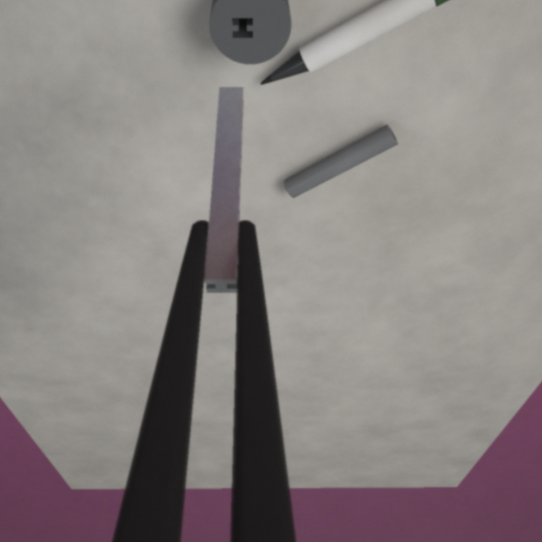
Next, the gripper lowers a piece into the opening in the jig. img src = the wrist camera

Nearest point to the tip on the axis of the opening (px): [240, 95]
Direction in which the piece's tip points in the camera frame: [0.02, -0.82, 0.57]
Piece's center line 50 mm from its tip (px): [226, 193]
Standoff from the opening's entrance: 68.0 mm
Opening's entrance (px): [242, 28]

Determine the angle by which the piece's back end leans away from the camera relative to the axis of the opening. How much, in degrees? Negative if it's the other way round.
+12

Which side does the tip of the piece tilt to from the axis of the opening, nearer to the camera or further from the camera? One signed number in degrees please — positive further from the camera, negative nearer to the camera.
-12

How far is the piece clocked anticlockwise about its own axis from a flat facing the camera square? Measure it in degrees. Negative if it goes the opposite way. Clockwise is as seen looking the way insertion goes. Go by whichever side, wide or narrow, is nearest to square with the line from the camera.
+4
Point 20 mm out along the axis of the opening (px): [242, 45]
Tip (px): [231, 96]
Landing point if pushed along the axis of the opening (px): [235, 28]
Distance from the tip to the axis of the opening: 3.8 mm
